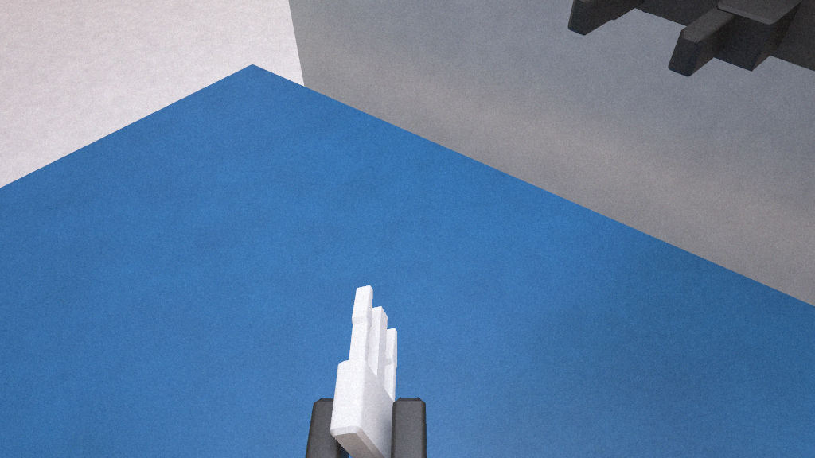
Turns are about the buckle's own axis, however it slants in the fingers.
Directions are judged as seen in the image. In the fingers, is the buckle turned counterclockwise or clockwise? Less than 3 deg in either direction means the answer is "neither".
counterclockwise
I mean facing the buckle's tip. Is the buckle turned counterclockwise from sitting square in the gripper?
no
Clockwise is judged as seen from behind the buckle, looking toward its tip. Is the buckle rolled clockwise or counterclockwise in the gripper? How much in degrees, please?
counterclockwise, 16 deg
